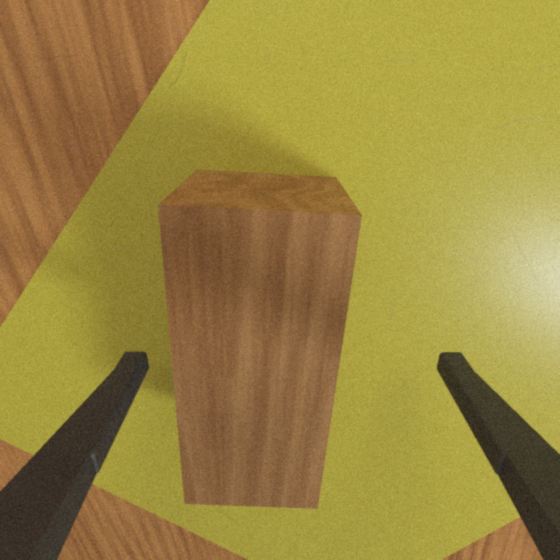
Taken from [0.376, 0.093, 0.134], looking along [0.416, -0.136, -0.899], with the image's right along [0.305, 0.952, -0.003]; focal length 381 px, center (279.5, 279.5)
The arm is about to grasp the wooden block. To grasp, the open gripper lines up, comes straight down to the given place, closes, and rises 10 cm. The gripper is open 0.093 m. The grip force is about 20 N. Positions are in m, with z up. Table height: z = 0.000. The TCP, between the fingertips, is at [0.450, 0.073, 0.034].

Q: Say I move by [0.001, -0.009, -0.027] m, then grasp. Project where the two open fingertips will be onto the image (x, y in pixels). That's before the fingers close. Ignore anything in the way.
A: [149, 323] and [388, 323]

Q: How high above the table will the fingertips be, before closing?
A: 0.007 m

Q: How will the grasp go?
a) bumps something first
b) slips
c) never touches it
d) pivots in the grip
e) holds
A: e
